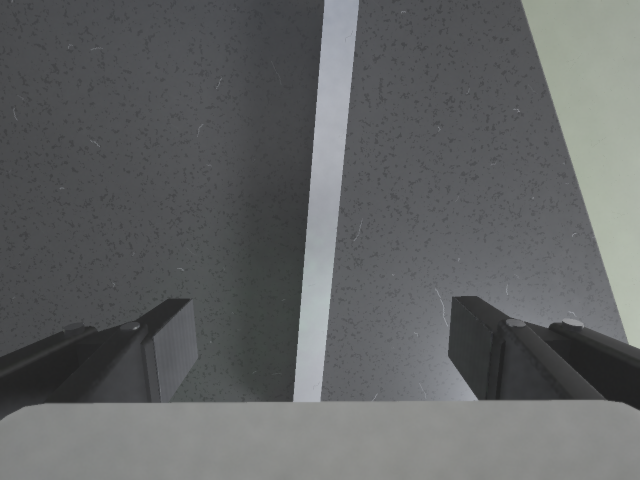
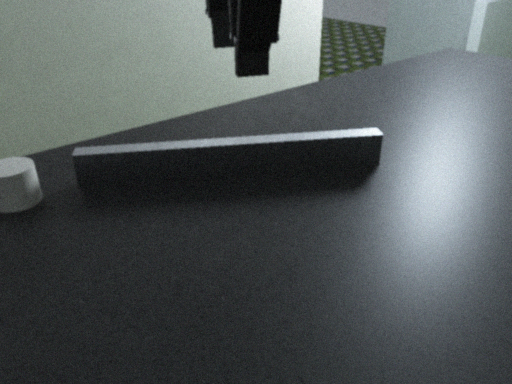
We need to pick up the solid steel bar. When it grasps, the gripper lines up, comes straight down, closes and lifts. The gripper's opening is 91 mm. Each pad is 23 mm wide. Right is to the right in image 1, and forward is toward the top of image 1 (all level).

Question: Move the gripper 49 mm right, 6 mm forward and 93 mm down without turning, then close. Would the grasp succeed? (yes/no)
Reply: no

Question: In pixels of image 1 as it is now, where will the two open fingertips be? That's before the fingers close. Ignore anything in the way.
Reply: (326, 251) and (471, 250)

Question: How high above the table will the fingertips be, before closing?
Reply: 9 mm

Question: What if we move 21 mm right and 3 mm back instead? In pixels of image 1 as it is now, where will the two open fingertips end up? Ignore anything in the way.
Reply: (253, 336) and (507, 334)

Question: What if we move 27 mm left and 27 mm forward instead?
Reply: (110, 256) and (375, 254)

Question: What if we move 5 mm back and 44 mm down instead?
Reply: (229, 296) and (414, 294)

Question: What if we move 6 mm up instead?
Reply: (188, 337) and (457, 335)
